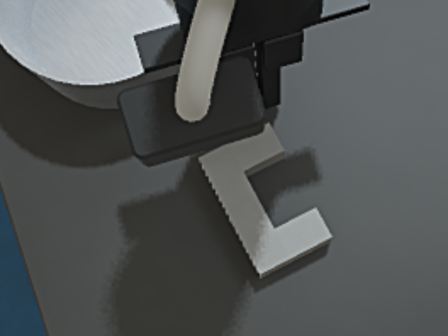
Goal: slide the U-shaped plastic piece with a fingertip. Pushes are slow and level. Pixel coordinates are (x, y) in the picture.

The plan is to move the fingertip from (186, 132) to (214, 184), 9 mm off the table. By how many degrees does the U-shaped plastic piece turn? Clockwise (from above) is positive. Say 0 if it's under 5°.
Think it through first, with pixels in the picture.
In the picture, it goes mostly down.
The center of mass is at (258, 203).
The push's line passes left of the center of mass.
Pushing down, left of the center of mass, turns it counterclockwise.
Answer: -7
